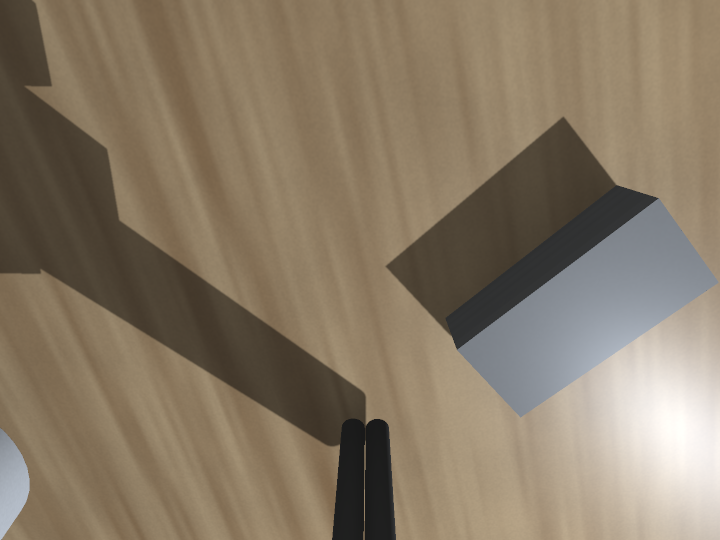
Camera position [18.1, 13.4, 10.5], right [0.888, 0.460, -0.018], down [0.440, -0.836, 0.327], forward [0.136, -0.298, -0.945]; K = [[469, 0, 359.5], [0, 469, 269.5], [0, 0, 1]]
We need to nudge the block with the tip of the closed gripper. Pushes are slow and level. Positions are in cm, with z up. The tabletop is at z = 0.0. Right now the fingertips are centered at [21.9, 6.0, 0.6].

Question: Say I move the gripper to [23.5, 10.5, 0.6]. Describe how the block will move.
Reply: It slides along with almost no turn.
